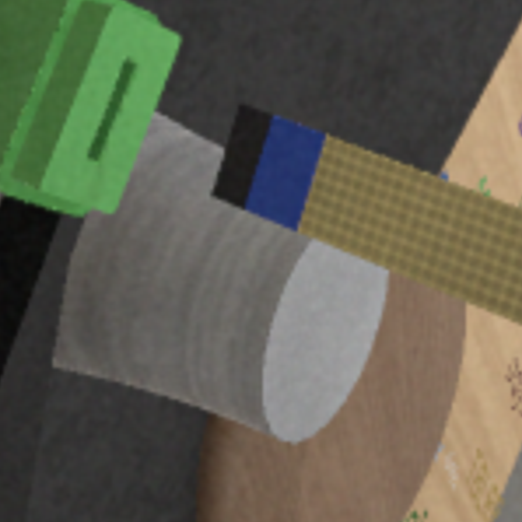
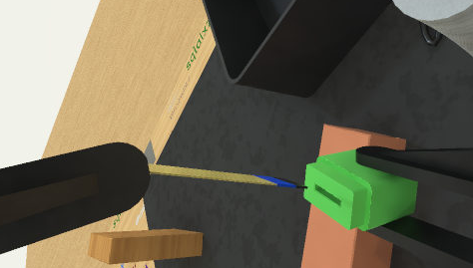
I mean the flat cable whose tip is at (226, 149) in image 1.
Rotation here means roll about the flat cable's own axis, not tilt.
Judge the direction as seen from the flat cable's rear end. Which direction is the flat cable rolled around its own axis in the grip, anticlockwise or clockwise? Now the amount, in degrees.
clockwise, 13°
